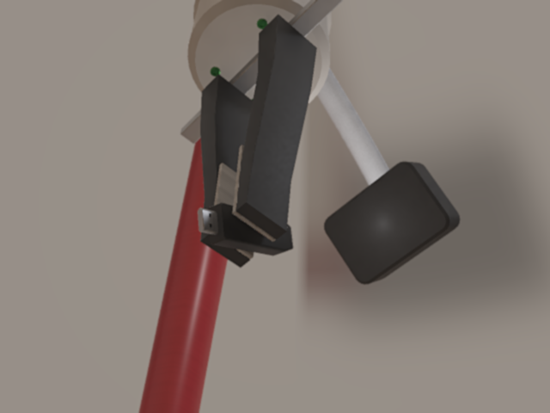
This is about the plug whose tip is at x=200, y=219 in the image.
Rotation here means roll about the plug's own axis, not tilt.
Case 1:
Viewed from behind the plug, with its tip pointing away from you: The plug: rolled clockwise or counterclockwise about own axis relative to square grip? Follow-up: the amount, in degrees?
Counterclockwise, 17°

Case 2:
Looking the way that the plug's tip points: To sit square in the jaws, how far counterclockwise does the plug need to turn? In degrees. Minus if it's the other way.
-17

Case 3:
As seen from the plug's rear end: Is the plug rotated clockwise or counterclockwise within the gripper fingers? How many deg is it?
Counterclockwise, 17°
